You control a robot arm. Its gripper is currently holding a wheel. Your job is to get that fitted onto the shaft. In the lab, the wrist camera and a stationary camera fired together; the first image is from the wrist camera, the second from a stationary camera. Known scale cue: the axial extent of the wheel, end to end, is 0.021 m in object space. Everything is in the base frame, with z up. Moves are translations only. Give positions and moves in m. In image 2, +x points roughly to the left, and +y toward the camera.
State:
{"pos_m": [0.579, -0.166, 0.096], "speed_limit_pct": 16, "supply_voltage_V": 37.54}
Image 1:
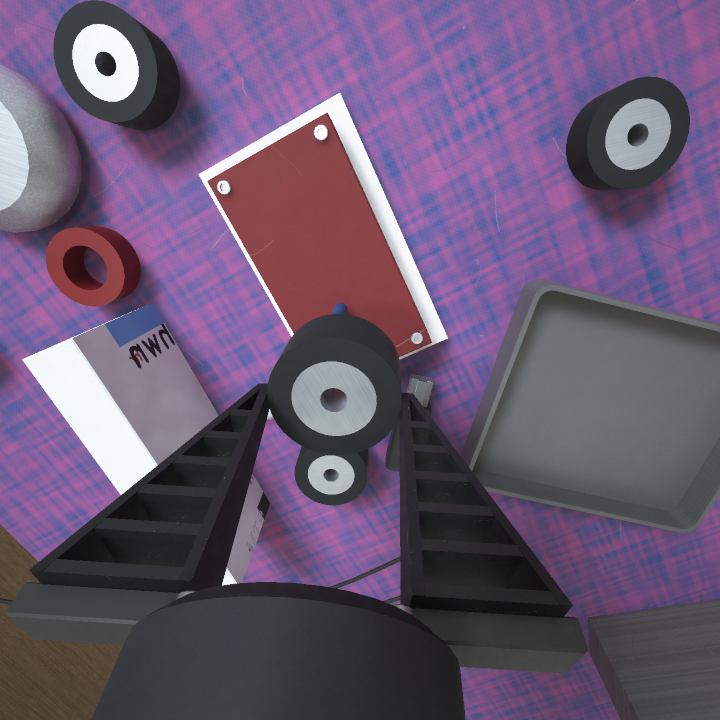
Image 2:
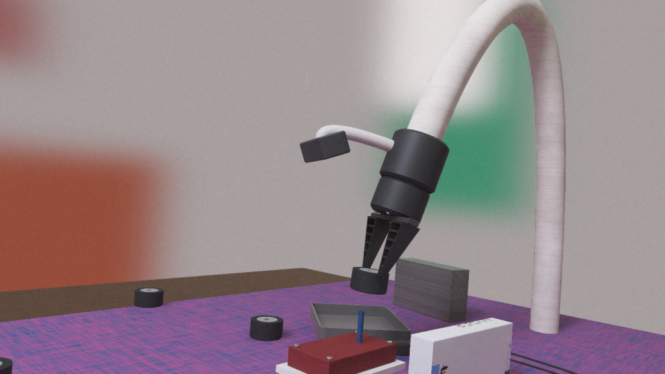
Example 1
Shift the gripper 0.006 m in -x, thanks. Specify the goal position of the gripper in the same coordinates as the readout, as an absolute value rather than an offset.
[0.573, -0.166, 0.096]
